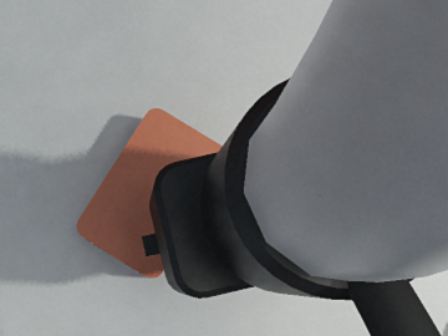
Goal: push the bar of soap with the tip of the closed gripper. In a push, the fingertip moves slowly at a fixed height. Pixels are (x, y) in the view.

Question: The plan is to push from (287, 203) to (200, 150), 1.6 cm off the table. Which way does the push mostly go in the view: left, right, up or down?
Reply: left

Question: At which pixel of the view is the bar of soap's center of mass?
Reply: (153, 194)

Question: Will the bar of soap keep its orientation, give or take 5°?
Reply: No
